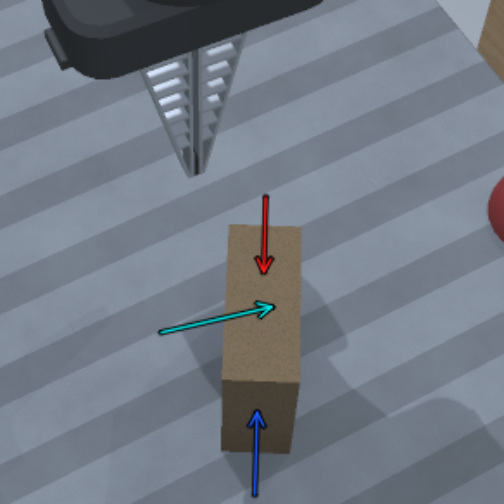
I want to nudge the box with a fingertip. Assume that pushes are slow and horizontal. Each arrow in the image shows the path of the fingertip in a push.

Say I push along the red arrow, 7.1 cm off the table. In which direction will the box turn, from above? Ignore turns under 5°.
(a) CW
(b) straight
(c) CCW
b
